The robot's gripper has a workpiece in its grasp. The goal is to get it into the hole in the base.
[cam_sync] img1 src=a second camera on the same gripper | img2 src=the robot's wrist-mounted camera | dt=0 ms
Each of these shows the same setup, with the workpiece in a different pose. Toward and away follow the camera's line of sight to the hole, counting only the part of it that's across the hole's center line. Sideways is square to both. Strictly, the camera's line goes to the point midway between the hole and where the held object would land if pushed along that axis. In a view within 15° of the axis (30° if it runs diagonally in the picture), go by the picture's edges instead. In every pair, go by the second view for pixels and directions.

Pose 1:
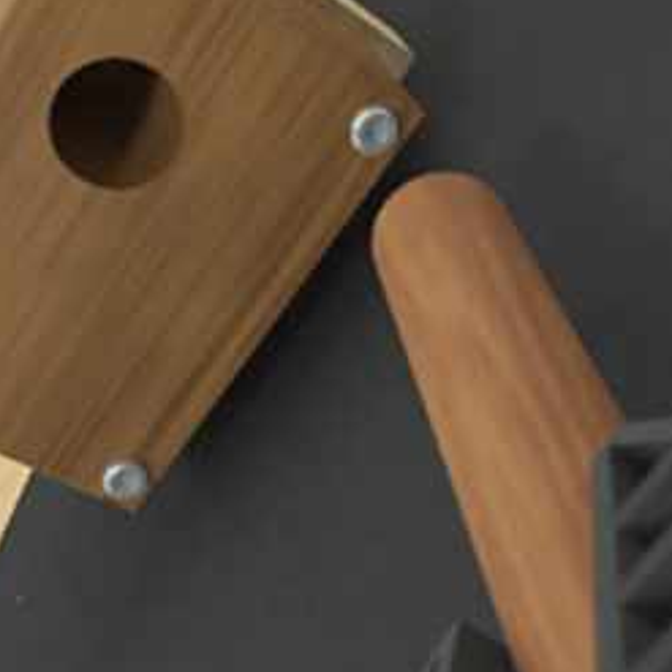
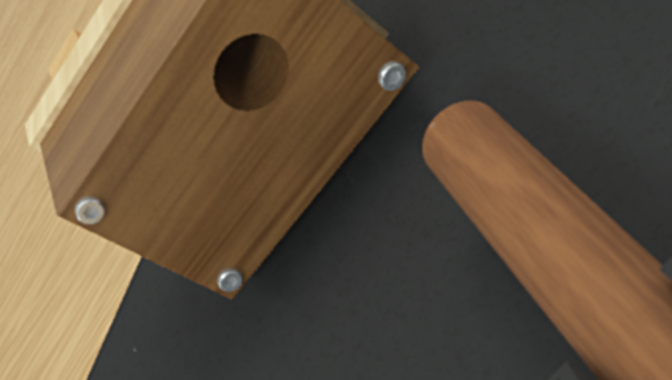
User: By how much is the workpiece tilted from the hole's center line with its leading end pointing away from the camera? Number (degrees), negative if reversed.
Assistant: 7

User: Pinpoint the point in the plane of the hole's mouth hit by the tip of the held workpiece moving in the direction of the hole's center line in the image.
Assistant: [382, 68]

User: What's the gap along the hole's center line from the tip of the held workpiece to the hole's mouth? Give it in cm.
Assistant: 3.7 cm

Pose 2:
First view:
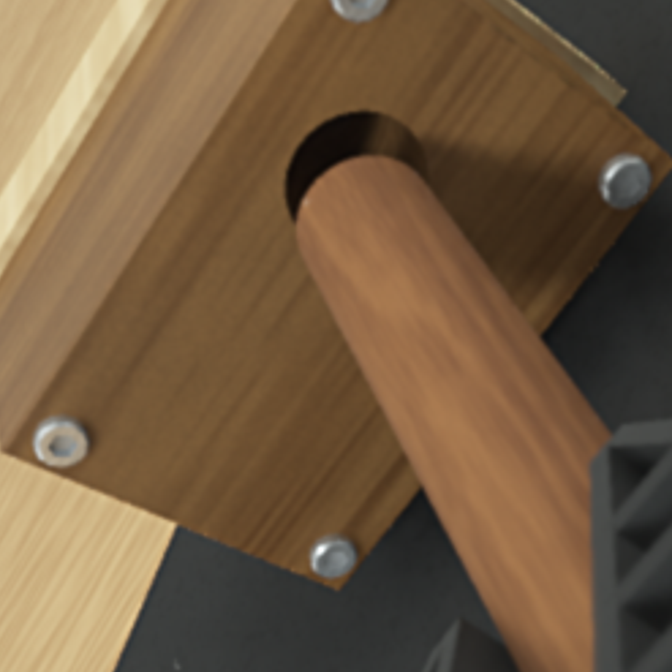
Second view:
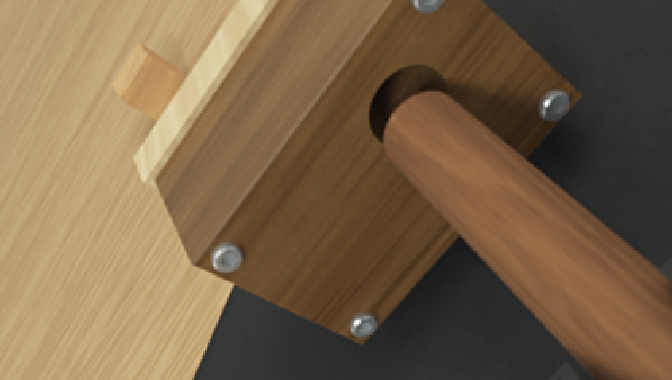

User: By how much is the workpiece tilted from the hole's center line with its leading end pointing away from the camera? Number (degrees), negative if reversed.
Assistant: 0

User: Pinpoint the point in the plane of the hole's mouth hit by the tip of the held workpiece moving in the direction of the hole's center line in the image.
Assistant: [401, 112]

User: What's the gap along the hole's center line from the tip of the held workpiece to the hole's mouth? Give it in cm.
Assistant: 0.7 cm

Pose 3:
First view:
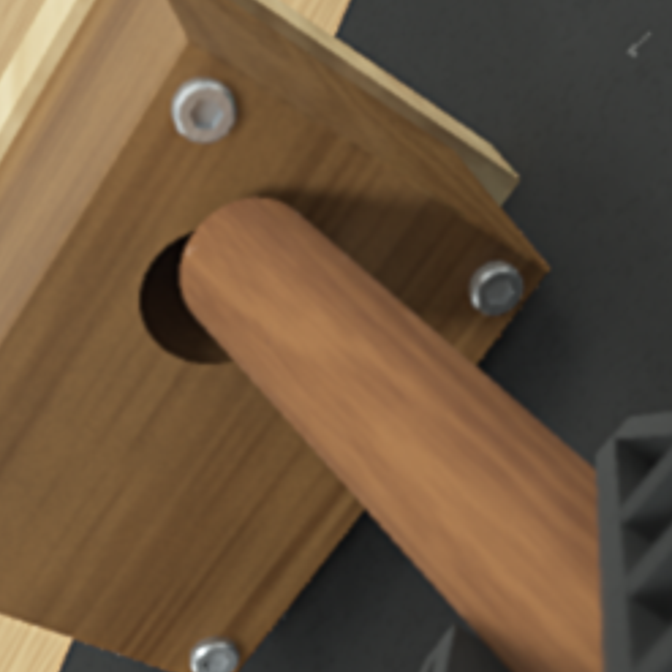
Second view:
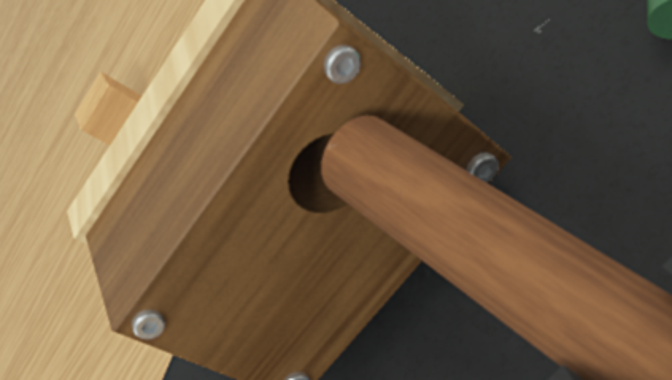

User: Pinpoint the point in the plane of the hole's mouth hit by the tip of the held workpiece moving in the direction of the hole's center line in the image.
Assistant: [346, 146]

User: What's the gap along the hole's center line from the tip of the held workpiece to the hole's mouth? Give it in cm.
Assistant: 0.3 cm
